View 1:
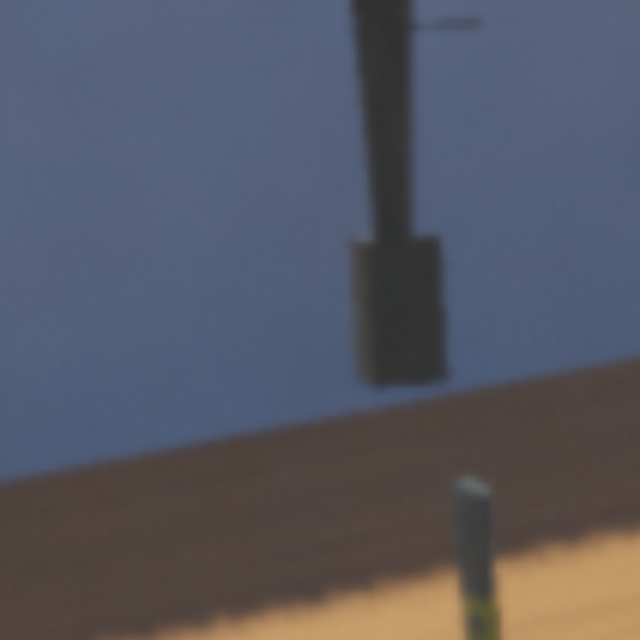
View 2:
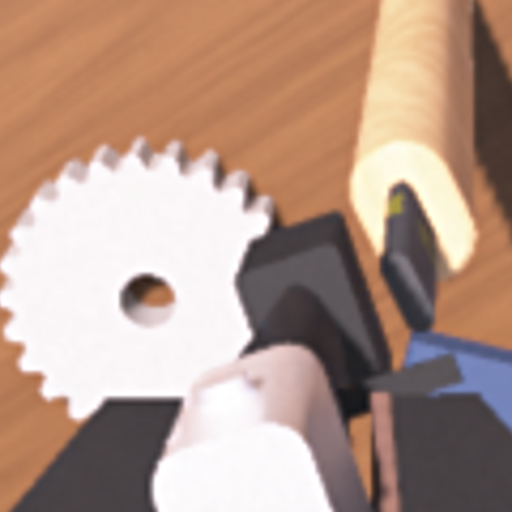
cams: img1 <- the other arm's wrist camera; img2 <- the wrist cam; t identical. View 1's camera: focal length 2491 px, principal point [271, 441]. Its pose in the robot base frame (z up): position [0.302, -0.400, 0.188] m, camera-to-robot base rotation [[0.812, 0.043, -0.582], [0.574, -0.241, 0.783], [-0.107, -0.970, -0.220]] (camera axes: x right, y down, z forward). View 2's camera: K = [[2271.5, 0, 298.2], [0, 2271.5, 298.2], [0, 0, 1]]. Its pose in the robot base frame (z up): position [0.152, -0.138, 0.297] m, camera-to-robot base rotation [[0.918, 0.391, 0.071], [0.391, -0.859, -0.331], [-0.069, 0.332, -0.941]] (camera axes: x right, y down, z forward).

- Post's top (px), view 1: [469, 487]
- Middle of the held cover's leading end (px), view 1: [401, 382]
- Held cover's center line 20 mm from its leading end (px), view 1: [391, 183]
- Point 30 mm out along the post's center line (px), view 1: [441, 190]
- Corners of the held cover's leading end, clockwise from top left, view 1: [355, 381], [427, 376], [450, 383], [374, 389]
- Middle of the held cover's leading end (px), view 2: [320, 299]
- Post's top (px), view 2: [407, 293]
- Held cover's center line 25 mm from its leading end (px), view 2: [305, 378]
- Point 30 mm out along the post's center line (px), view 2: [397, 440]
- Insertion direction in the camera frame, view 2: [0.07, -0.33, 0.94]
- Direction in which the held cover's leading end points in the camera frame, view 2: [0.05, -0.20, 0.98]
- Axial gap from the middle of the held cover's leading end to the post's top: 10 mm
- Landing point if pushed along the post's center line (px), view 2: [328, 255]
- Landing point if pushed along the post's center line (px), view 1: [411, 482]
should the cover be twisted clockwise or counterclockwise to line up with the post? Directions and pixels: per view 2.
counterclockwise
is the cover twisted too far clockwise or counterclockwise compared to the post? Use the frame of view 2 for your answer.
clockwise
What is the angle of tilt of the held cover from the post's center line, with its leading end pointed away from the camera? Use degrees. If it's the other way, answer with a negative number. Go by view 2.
8
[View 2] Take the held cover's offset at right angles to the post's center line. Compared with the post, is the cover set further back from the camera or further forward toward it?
Further forward
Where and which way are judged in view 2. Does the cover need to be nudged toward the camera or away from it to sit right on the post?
Away from it
